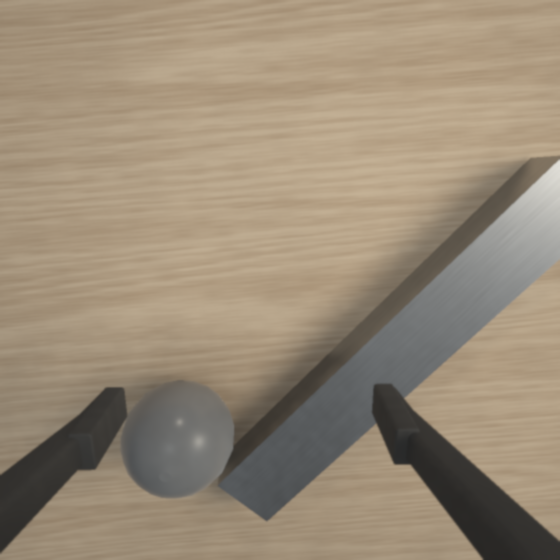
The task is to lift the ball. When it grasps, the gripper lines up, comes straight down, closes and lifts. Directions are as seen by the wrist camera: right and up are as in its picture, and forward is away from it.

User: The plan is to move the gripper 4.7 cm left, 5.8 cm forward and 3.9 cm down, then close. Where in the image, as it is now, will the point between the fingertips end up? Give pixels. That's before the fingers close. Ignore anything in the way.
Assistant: [174, 438]

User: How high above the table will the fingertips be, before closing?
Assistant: 3.4 cm

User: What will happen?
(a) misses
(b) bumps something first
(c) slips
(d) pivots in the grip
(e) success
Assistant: e

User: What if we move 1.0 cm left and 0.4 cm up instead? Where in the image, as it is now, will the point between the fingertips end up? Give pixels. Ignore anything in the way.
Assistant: [225, 390]

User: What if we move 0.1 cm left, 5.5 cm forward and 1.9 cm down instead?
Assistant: [256, 404]

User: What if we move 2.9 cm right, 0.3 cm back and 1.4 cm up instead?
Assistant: [321, 368]
